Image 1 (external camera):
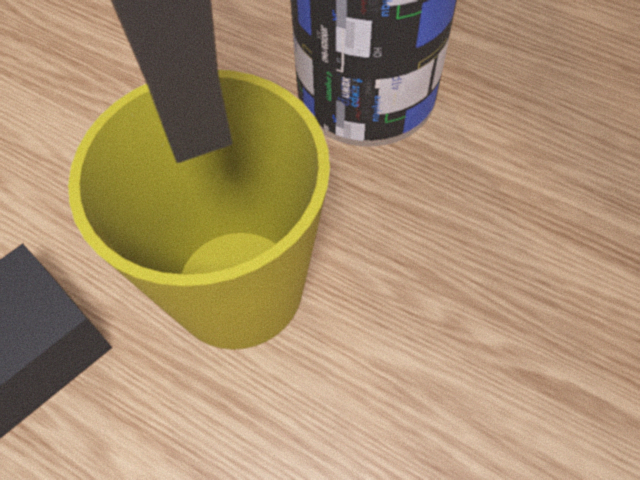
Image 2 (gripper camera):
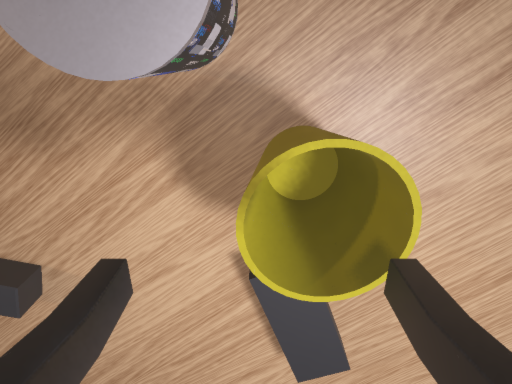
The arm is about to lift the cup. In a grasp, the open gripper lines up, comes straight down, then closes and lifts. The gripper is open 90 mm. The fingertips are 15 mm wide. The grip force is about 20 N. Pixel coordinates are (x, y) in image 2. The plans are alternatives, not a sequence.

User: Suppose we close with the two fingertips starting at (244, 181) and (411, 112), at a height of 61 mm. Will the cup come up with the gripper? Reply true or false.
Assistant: false

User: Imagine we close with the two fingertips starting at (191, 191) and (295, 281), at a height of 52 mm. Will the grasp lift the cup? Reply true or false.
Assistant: false

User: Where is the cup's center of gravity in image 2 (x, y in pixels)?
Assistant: (310, 188)

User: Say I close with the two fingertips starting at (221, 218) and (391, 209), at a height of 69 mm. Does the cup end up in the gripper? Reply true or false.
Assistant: false

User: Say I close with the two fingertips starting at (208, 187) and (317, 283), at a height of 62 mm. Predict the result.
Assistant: It slips out as the fingers close.

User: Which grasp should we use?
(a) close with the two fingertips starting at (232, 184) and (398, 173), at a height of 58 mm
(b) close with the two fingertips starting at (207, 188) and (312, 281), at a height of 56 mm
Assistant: (a)

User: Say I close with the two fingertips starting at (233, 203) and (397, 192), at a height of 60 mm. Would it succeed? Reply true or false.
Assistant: true

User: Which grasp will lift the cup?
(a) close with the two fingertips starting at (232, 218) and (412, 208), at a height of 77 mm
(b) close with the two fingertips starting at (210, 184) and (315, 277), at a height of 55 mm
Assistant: (a)
